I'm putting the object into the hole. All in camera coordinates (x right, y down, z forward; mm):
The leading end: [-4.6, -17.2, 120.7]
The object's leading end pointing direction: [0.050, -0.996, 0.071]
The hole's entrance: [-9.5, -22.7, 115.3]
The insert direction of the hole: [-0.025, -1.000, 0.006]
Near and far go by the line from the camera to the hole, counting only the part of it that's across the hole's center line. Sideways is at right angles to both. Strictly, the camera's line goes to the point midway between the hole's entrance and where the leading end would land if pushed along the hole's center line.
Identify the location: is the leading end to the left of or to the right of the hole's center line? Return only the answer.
right
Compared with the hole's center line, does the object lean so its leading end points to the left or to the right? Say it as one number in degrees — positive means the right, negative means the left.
4
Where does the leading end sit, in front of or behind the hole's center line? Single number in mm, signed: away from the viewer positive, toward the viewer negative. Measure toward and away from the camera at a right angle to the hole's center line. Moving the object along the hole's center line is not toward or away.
5.1
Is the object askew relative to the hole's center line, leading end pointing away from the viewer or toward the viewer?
away
